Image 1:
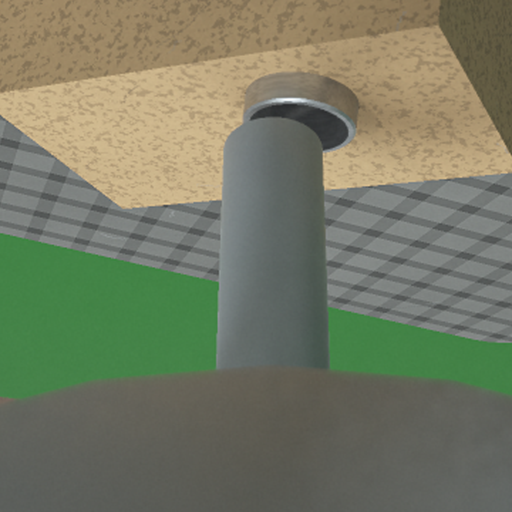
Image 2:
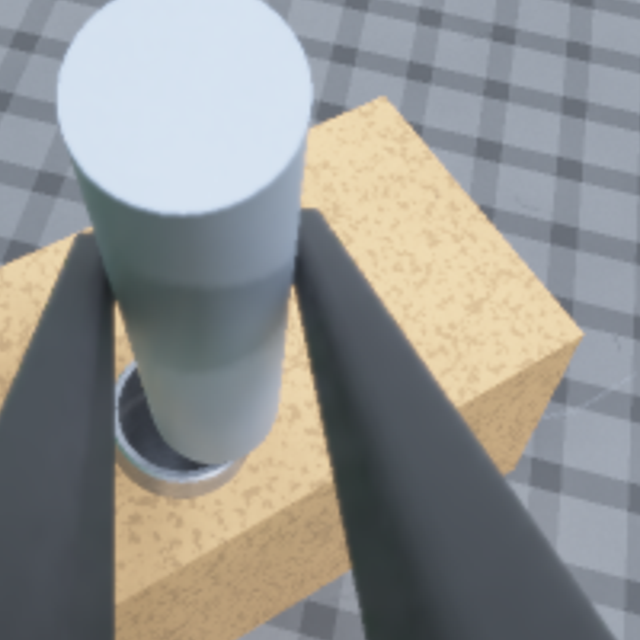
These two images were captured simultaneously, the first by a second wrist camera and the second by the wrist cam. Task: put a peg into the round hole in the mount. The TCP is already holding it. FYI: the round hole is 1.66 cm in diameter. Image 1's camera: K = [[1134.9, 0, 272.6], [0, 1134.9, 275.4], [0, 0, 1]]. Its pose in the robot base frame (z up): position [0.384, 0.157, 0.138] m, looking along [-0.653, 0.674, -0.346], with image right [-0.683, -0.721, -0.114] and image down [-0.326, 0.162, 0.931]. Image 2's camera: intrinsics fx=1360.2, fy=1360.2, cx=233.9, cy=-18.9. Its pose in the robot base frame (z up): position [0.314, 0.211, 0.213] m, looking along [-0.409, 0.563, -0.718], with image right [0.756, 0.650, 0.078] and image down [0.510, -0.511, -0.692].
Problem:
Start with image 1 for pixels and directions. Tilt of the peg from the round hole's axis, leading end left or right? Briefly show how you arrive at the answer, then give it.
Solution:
Leading end at (273,151)
30 mm back along its center line: (273,303)
If it were straight, that would be at (250,324)
The difference has a component of 19.4 px right
At about 6.6 px/mm, that's 19.4 / 6.6 = 2.9 mm
Its tail end leans asin(2.9 / 30) = 6° that way, so its leading end points left
Answer: Left
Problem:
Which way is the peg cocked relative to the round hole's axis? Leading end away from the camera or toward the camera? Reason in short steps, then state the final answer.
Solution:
If it were straight, the peg would be seen about 64° from end-on
It's seen about 48° from end-on
Its tail end leans 64 - 48 = 16° toward the camera, so its leading end points away from the camera
Answer: Away
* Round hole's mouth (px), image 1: (298,128)
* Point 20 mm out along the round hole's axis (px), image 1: (285,239)
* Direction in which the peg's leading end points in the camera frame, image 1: [0.00, -0.81, 0.58]
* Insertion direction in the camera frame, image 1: [0.11, -0.93, 0.35]
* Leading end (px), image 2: (214,396)
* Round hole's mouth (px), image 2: (182,408)
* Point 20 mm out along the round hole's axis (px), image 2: (191,329)
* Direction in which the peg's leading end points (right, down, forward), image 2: [0.01, 0.47, 0.88]
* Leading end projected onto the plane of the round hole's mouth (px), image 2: (211,415)
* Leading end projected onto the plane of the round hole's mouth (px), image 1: (276,123)
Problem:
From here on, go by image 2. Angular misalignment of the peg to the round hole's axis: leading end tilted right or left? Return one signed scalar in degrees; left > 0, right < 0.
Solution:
-3
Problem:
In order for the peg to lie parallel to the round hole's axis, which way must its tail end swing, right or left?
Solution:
Right
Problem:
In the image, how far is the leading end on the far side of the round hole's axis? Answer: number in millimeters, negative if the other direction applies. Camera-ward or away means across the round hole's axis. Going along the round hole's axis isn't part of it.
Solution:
-0.4
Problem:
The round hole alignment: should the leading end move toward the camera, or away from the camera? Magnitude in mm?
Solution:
Away, 0.4 mm
